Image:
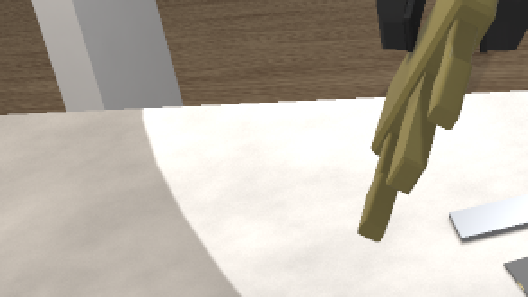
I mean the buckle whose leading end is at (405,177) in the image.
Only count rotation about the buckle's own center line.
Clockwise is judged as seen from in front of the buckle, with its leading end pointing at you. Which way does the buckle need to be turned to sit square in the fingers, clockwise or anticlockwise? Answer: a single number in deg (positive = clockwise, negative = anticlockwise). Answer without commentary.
-28.8
